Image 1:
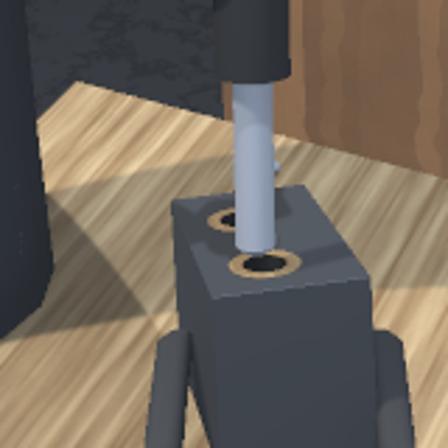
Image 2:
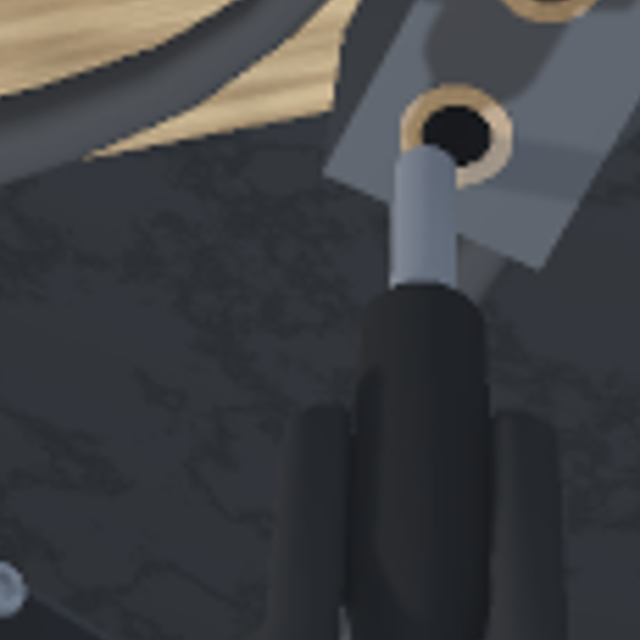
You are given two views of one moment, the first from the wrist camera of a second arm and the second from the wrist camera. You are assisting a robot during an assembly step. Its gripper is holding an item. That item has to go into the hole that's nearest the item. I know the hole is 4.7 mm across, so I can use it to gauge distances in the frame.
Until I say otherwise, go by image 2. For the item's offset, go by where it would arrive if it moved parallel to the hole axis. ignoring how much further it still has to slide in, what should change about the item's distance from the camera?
make it closer

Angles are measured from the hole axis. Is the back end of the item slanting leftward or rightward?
It slants rightward.

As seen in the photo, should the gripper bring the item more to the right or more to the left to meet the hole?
It should bring it more to the right.

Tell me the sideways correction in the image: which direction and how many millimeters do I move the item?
Right, 2 mm

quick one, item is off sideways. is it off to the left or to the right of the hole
to the left
